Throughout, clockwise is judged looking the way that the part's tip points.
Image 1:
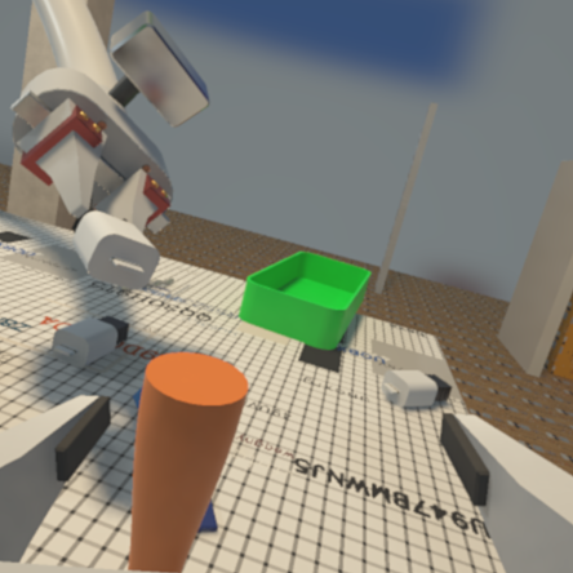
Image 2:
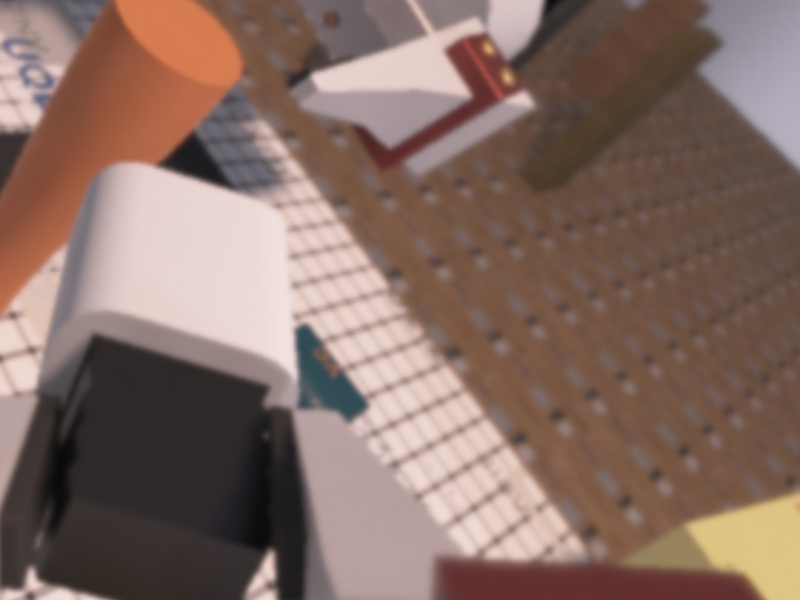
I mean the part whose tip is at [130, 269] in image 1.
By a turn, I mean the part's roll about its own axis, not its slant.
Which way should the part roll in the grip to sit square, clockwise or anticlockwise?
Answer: Anticlockwise
